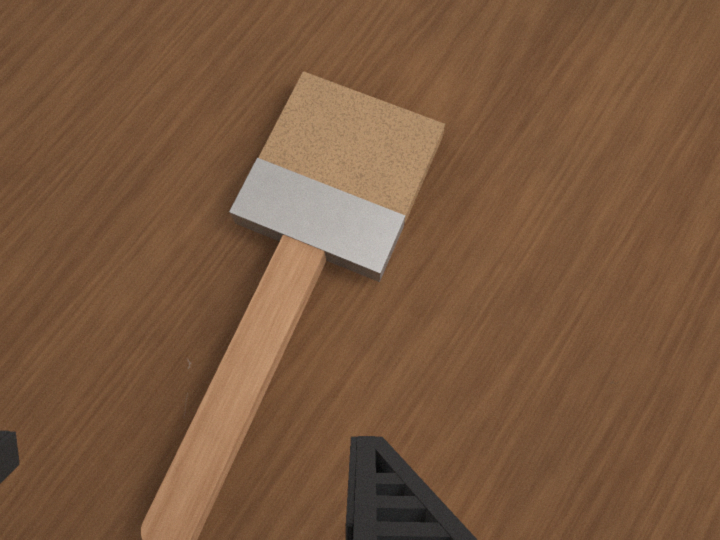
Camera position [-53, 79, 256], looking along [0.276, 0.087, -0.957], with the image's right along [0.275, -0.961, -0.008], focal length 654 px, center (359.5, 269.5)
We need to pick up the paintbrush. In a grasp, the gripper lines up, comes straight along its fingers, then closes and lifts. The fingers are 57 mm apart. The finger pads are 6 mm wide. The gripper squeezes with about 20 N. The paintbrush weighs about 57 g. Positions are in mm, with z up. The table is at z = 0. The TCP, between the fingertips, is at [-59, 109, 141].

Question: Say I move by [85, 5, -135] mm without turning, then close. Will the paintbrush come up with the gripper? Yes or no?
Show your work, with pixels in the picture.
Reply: Open fingertips: [263, 245] and [404, 247]
Their height above the table: 6 mm
Way in: clear.
The fingers overlap it by 10 mm from their tips.
Width at the pads: 48 mm
Once gripped, the pads press on it about 25° from head-on.
Weight: about 57 g
Center of mass: [306, 244]
The pads can hold that.
Answer: Yes

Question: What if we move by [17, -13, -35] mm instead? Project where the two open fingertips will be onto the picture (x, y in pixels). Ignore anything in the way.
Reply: [179, 393] and [428, 396]

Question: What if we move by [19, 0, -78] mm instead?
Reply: [180, 392] and [374, 395]
